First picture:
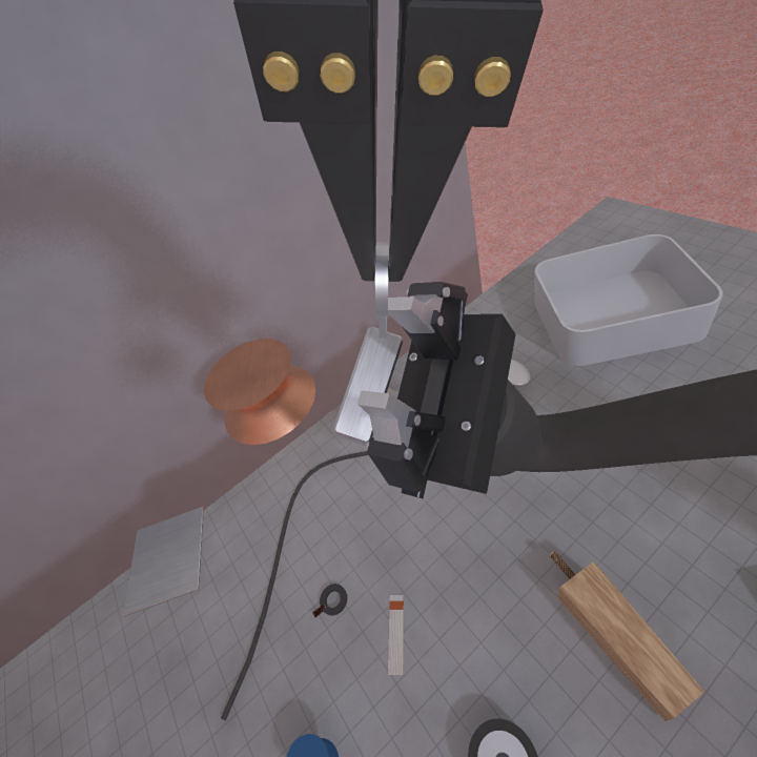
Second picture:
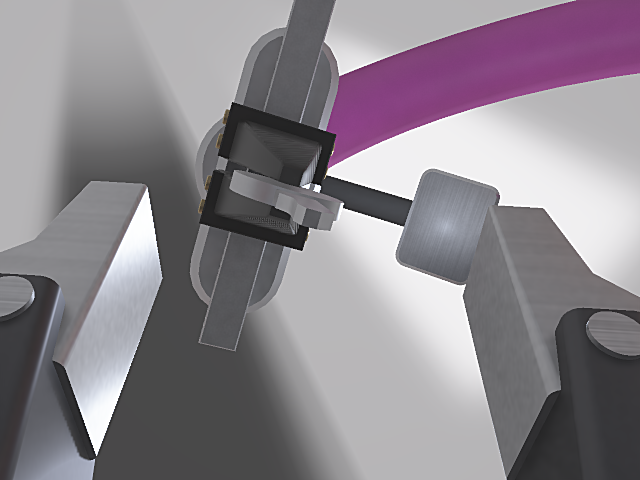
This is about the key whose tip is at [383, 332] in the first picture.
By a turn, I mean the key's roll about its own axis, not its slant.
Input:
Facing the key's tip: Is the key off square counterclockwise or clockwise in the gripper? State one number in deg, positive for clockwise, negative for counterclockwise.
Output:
0
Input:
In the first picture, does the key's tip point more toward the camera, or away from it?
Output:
away
